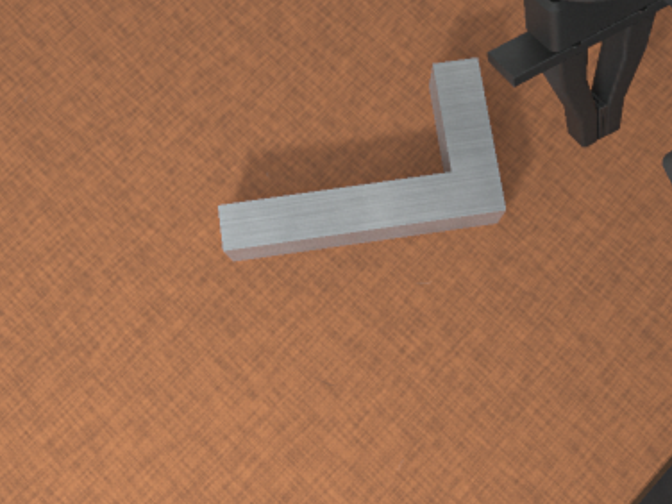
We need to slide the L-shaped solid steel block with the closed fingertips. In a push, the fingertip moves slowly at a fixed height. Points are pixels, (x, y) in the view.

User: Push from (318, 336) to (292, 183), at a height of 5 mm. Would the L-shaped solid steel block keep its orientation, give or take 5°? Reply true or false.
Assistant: false
